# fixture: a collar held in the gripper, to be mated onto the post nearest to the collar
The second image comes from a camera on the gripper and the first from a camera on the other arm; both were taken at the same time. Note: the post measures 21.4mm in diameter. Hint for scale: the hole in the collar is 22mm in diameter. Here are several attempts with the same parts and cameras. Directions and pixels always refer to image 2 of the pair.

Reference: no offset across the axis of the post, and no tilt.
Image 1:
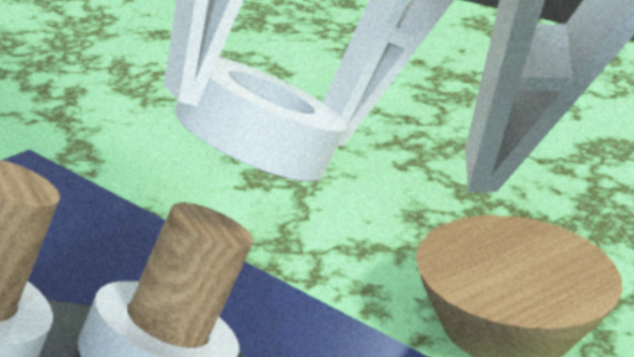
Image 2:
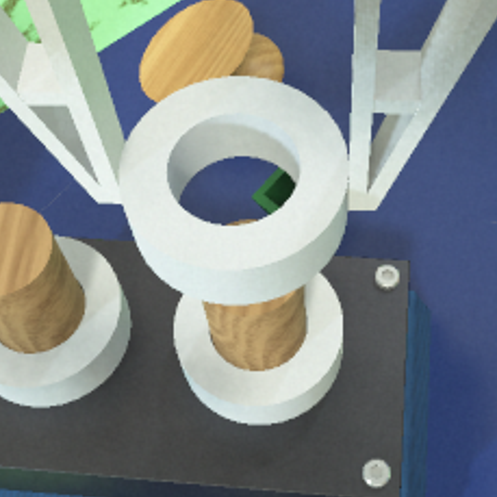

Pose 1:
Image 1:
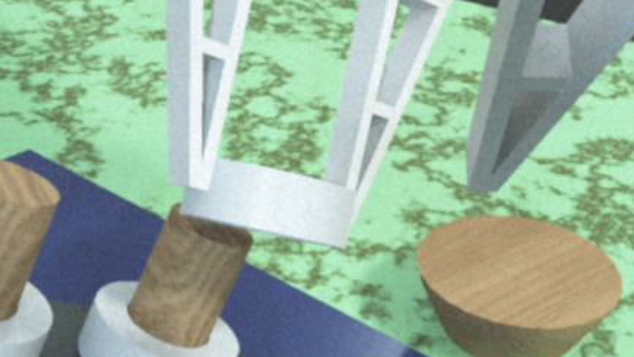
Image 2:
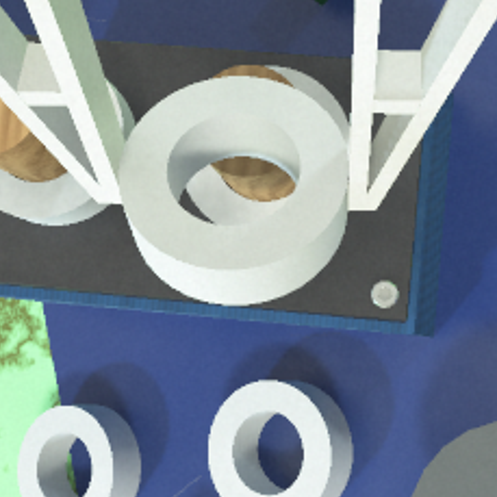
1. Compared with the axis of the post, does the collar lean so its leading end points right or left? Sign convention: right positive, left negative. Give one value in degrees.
-3
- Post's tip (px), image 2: (247, 120)
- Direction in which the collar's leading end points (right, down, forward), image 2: [0.02, 0.48, 0.88]

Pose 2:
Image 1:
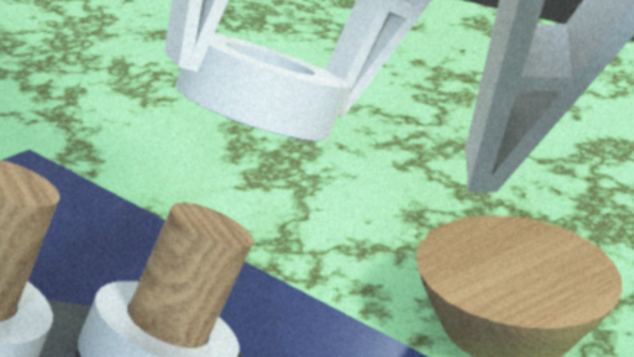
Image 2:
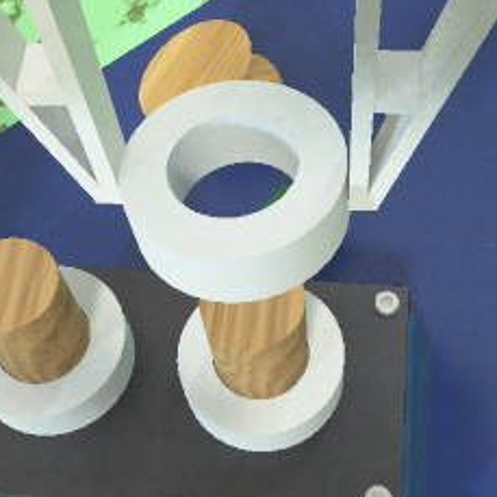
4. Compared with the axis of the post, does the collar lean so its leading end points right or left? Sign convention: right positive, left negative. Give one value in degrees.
2
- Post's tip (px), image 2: (252, 299)
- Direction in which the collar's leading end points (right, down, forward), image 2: [0.07, 0.56, 0.83]

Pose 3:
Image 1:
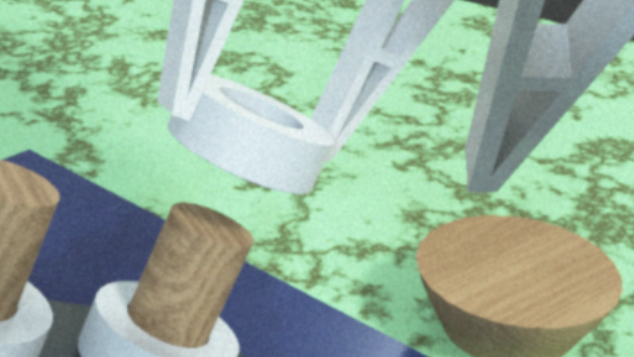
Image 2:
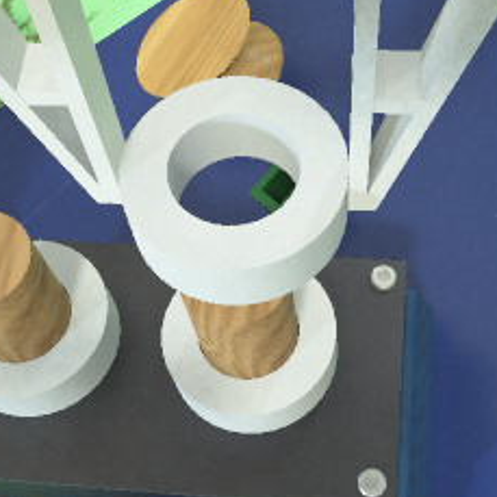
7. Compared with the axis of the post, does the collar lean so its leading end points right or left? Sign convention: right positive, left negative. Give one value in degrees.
-2
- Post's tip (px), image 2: (233, 274)
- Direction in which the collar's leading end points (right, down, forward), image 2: [0.02, 0.48, 0.88]
